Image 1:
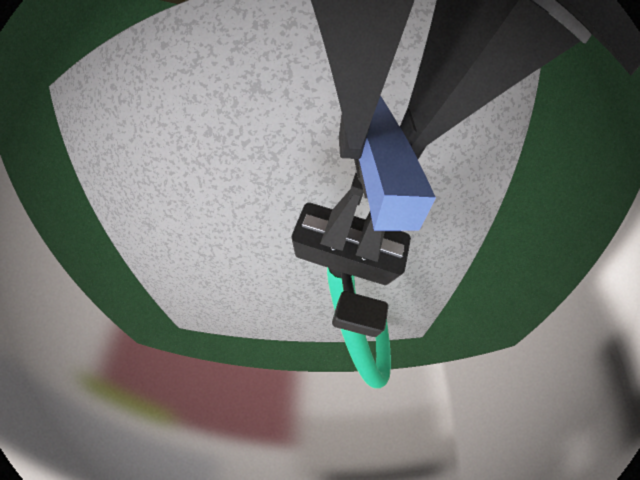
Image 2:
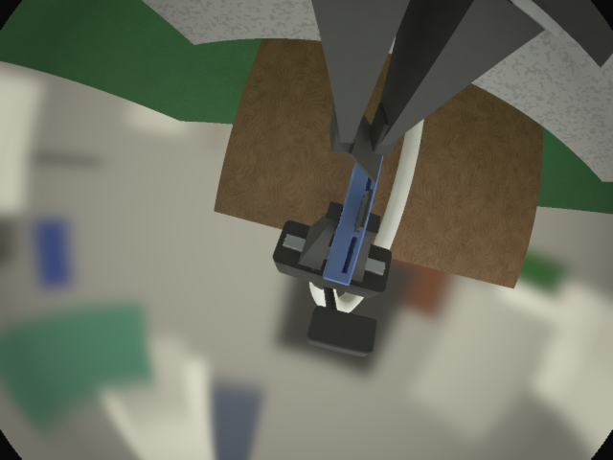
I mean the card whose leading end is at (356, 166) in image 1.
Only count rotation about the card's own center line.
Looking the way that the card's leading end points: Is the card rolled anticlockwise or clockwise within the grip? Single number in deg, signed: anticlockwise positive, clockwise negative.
-24
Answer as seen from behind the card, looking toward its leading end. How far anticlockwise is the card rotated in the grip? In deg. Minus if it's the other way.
-24
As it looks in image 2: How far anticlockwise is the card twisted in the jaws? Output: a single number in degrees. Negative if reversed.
-24
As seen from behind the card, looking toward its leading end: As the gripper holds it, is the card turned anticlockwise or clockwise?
clockwise
